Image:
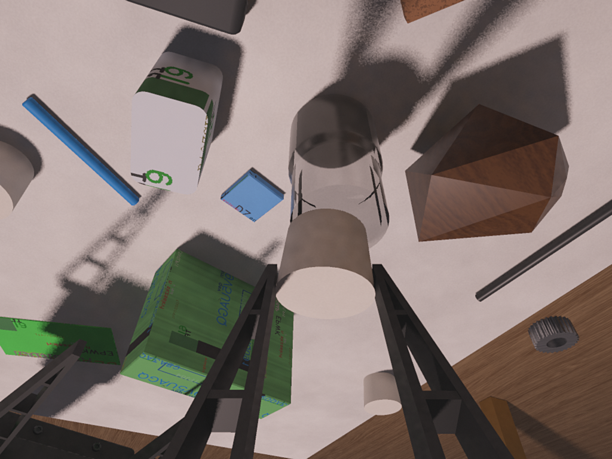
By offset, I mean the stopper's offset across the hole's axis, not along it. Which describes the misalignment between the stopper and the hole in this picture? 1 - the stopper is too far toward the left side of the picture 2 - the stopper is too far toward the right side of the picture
1

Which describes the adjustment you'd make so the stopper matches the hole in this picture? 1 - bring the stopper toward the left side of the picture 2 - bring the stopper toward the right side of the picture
2

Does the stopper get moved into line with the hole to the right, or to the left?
right

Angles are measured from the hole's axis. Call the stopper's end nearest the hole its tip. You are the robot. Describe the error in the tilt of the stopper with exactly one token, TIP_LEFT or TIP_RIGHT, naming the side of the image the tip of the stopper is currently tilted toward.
TIP_RIGHT

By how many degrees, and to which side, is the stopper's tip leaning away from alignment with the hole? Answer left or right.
3.5 degrees, right

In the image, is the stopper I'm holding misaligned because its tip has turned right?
Yes

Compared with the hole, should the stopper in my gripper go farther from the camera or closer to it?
It should go closer to the camera.

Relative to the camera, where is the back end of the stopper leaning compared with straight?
Away from the camera
